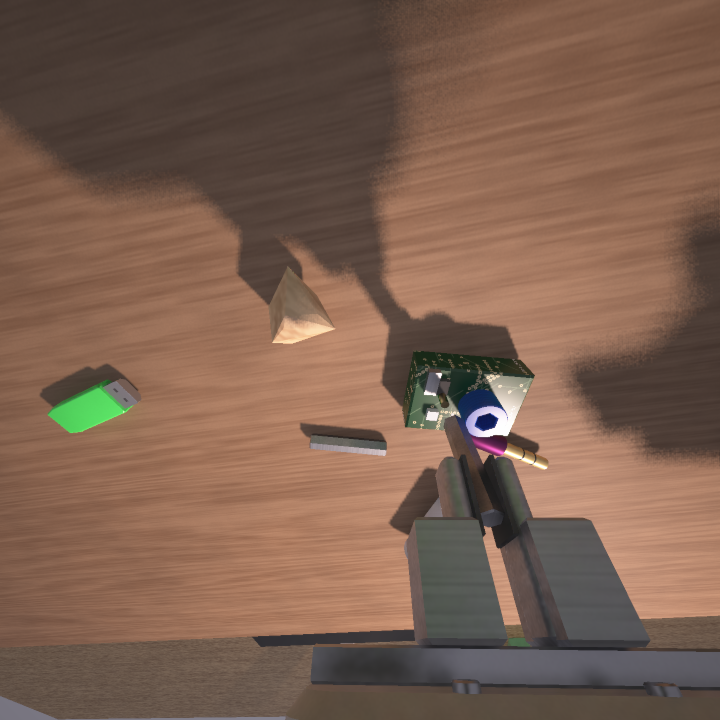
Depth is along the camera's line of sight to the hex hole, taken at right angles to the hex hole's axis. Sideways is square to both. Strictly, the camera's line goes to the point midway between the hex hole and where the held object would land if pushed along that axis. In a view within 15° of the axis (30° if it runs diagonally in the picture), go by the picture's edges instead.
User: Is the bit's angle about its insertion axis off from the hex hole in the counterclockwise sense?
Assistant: Yes.

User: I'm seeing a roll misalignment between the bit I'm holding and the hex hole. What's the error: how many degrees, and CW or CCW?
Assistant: 6° CCW

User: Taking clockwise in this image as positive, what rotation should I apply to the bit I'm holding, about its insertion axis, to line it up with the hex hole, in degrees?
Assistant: +6°

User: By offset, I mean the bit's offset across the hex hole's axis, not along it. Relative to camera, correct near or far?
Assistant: Far

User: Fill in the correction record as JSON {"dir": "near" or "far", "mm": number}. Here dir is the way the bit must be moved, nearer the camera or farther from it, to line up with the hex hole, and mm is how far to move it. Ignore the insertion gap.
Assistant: {"dir": "far", "mm": 7}

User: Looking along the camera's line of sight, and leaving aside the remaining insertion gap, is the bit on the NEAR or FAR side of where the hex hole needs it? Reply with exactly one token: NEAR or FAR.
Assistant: NEAR

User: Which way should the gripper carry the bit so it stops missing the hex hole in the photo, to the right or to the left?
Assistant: It should carry it to the right.
